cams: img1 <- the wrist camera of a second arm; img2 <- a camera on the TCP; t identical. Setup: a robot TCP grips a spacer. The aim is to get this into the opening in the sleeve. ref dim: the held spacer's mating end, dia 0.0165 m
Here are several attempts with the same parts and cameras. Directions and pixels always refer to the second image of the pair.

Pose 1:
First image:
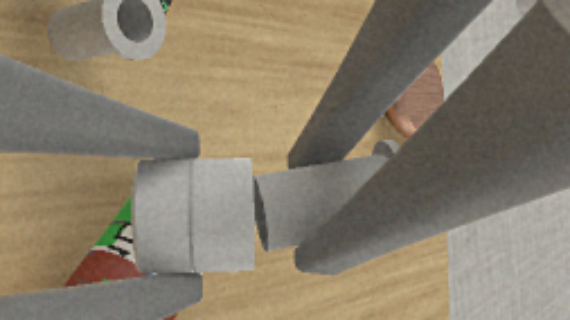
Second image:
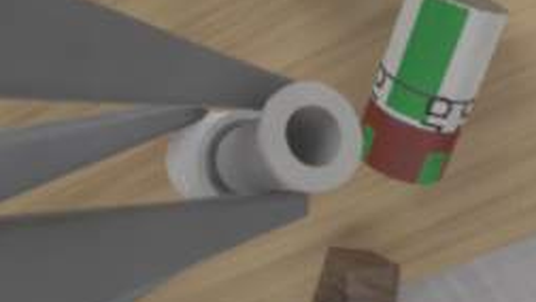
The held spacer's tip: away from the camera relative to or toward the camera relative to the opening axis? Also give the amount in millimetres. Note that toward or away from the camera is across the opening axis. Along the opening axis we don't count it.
0.2 mm away
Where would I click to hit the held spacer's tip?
(250, 161)
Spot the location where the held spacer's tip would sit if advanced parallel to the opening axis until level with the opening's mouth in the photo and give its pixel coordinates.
(247, 160)

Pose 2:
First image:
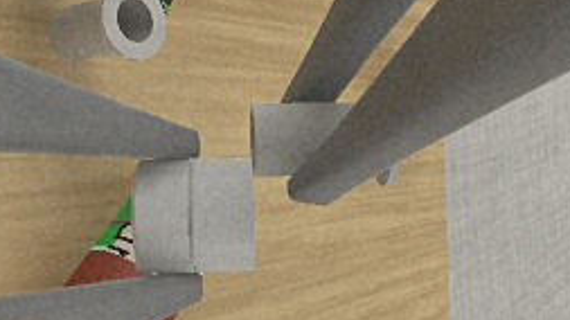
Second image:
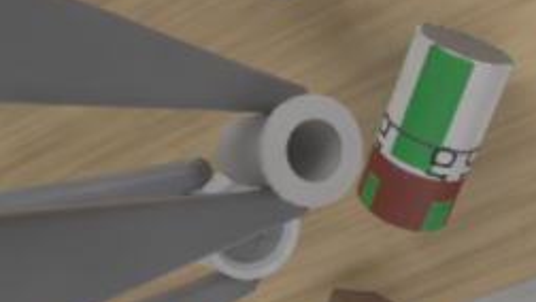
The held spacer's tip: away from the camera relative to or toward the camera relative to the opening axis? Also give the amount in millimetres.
4.3 mm toward
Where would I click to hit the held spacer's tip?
(250, 151)
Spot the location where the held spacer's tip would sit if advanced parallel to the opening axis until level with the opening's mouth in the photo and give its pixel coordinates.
(248, 151)

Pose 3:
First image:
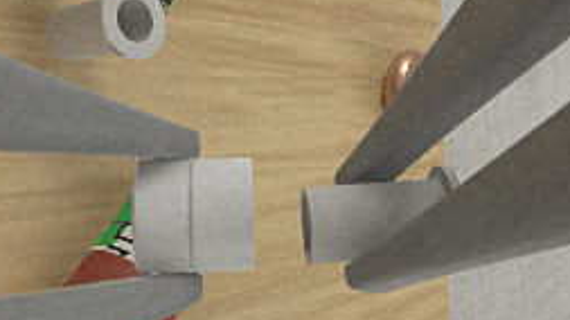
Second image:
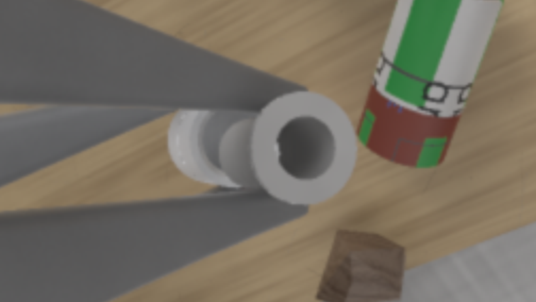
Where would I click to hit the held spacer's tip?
(253, 153)
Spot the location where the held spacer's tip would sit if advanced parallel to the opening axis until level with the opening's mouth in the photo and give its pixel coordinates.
(238, 152)

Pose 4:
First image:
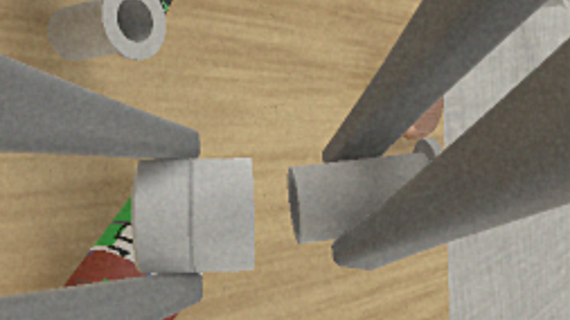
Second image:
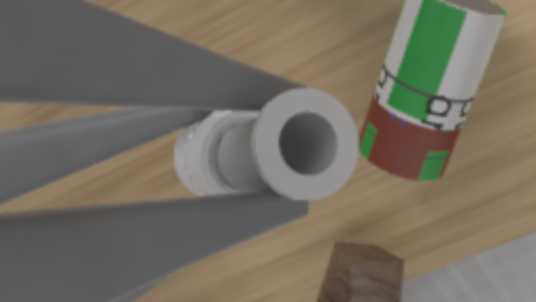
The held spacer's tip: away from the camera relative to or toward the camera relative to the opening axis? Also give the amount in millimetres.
2.5 mm toward
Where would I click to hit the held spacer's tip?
(252, 156)
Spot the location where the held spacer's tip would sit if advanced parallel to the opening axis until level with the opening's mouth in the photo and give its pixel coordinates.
(239, 155)
